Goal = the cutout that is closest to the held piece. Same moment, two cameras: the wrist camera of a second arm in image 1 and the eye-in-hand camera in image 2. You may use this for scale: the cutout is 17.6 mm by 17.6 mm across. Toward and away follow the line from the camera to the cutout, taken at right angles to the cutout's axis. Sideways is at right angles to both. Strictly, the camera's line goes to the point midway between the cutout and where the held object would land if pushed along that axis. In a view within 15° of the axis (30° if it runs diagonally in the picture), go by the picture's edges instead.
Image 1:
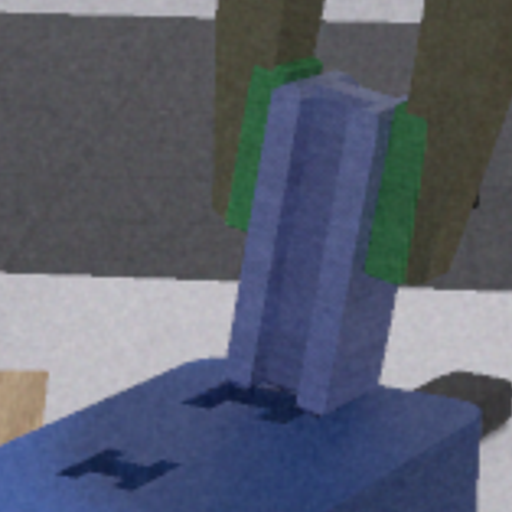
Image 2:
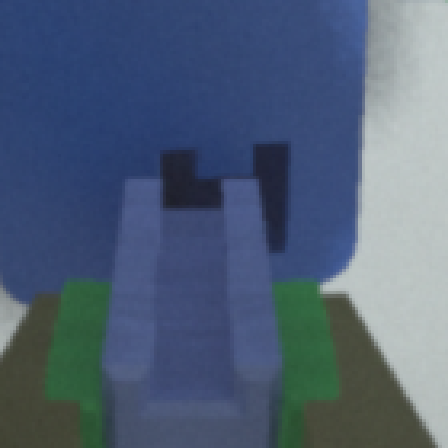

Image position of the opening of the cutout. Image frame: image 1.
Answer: [262, 397]
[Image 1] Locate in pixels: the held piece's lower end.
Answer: [300, 388]
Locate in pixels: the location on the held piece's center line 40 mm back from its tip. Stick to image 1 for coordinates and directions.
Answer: [347, 133]
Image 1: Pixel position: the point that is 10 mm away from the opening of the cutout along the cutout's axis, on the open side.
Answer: [263, 332]
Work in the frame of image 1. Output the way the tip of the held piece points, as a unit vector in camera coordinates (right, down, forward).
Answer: [-0.18, 0.94, 0.31]
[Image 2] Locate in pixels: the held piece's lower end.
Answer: [191, 230]
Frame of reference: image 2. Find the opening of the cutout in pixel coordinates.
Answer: [224, 204]
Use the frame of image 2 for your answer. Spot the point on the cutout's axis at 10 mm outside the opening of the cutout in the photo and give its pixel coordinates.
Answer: [240, 238]
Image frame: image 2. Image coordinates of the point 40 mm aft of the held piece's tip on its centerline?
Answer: [191, 403]
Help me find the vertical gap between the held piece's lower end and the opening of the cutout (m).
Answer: 0.001 m
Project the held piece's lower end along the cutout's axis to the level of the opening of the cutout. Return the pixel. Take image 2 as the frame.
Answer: [190, 226]
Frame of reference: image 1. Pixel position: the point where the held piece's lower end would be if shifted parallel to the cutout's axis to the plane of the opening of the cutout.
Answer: [300, 397]
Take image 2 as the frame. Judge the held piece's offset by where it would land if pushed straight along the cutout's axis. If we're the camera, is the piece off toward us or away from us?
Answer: away from us
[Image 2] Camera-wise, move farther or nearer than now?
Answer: Nearer
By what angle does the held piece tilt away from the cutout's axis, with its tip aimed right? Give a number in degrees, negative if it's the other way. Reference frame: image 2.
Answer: 9
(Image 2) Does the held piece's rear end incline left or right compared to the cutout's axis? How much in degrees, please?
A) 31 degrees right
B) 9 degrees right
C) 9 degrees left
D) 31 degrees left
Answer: C
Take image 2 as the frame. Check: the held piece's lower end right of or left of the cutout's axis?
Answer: Left
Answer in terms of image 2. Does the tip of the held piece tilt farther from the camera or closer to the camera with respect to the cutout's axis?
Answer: Farther
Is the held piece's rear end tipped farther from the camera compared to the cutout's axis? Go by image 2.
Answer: No
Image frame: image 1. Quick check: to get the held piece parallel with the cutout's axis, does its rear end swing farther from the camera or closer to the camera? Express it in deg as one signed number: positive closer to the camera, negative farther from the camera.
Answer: -5
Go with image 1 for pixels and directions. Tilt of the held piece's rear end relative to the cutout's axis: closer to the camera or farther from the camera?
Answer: Closer
